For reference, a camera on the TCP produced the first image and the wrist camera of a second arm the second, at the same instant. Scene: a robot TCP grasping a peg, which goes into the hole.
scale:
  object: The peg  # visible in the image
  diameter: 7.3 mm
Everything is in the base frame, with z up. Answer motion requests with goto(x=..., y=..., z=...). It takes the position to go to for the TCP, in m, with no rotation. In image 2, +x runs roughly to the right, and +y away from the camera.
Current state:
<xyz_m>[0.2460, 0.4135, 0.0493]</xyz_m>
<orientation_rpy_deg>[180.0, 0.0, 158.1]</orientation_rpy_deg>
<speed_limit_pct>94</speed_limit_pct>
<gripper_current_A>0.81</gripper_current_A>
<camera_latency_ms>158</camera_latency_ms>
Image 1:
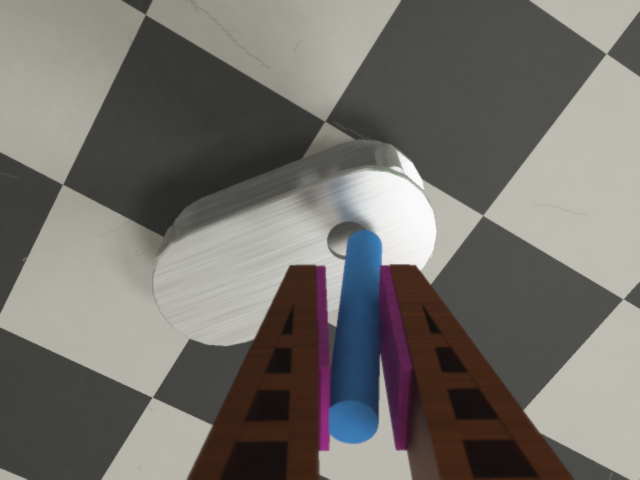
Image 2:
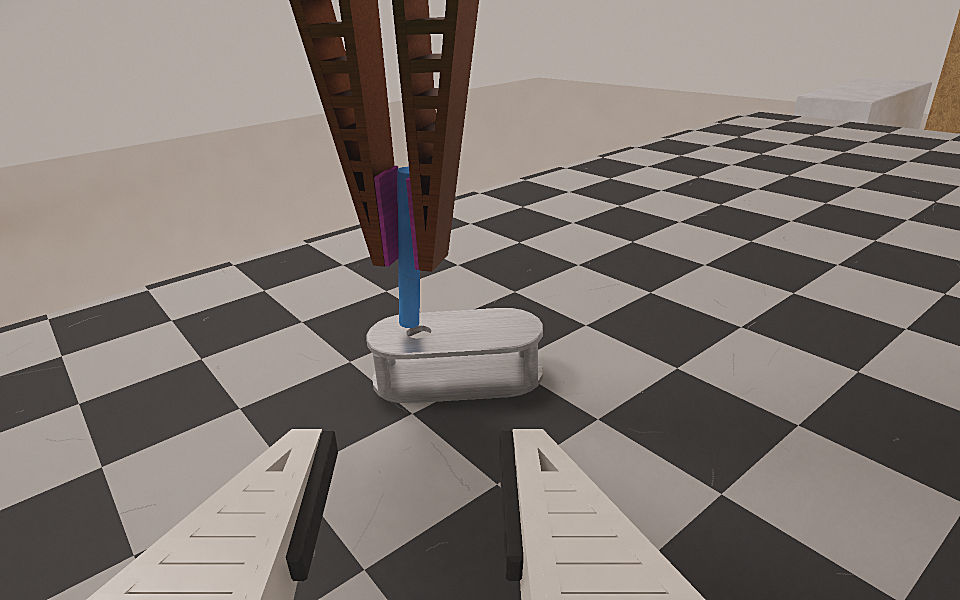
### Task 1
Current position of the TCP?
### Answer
[0.2460, 0.4135, 0.0493]
